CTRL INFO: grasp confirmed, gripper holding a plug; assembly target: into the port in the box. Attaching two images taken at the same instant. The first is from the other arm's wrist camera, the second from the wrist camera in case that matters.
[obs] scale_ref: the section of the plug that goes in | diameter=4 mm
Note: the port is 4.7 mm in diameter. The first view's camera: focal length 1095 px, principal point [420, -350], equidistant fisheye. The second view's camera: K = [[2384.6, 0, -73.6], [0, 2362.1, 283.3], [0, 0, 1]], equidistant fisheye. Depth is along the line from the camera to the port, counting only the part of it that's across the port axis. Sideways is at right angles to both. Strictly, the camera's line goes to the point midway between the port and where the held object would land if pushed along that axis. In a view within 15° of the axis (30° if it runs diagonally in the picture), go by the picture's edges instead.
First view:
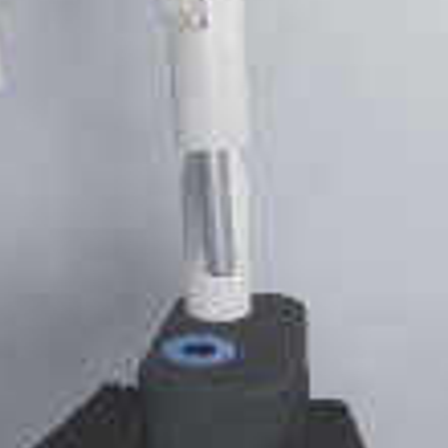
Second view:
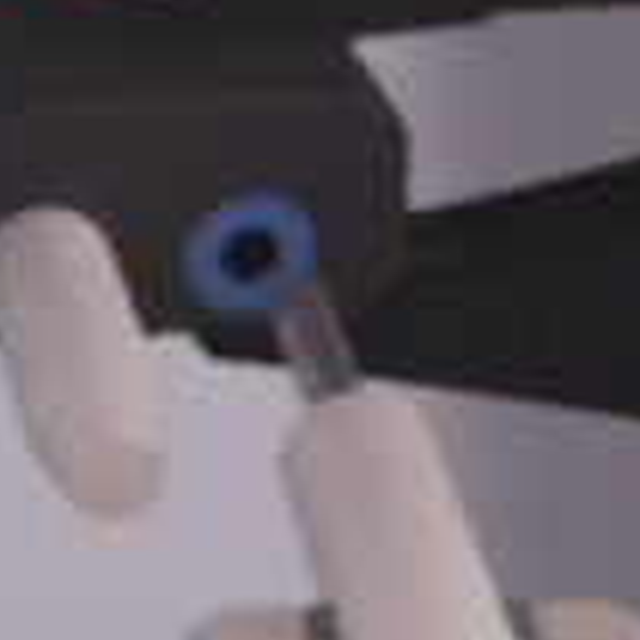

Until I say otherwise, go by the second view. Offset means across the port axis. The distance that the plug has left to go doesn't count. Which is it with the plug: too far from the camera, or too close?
Too close to the camera, 3 mm.
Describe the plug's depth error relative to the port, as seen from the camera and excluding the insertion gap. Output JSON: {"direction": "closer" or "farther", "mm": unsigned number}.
{"direction": "closer", "mm": 3}
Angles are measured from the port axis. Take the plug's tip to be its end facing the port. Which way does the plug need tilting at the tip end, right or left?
Left
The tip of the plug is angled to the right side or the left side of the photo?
It is angled to the right side.
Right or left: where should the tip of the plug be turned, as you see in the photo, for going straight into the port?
left
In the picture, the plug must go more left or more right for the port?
More left
